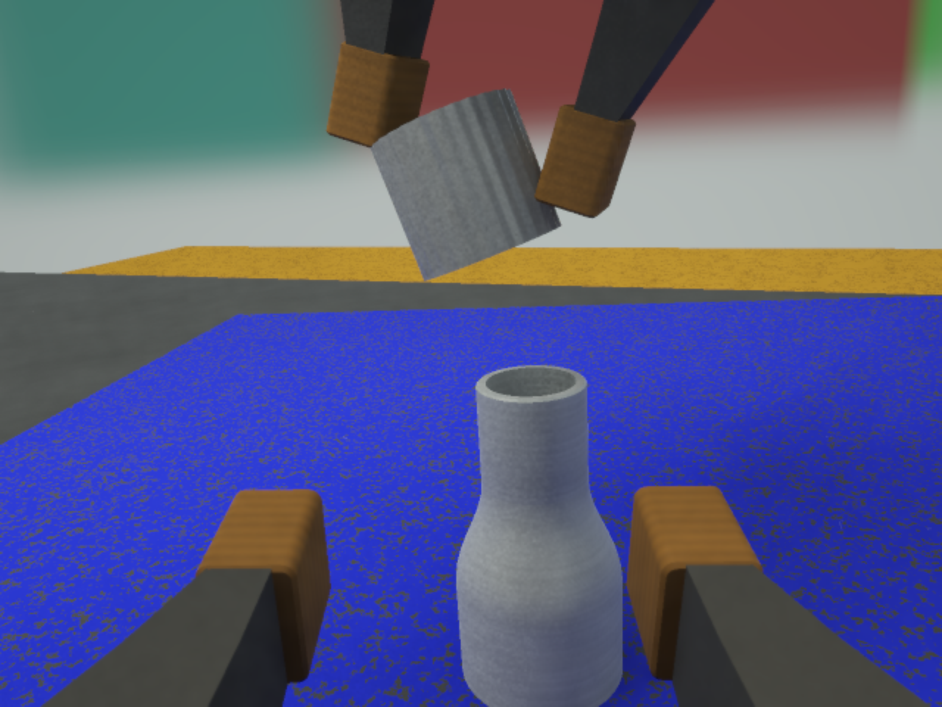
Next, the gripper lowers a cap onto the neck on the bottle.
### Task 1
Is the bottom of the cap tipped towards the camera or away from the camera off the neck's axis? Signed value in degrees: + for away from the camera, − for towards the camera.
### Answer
-6
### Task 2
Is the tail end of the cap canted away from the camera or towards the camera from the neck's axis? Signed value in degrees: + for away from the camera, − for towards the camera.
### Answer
6
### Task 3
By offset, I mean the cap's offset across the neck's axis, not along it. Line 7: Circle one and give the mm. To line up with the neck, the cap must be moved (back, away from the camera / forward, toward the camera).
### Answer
Forward, toward the camera, 4.2 mm
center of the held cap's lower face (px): (492, 253)
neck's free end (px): (530, 381)
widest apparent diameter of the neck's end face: 106 px
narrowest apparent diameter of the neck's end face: 34 px
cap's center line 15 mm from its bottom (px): (461, 173)
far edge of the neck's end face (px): (529, 365)
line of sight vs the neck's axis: 71°
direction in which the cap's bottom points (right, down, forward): [0.37, 0.92, 0.15]
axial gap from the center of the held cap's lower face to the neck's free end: 23.1 mm
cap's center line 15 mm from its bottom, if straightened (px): (487, 167)
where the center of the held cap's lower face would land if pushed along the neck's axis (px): (498, 375)
